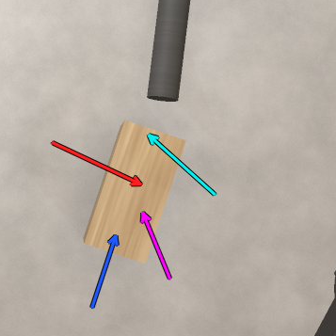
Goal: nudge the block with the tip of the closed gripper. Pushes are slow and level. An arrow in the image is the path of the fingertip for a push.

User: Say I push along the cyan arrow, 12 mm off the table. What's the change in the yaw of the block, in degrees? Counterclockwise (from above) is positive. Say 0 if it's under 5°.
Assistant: 33
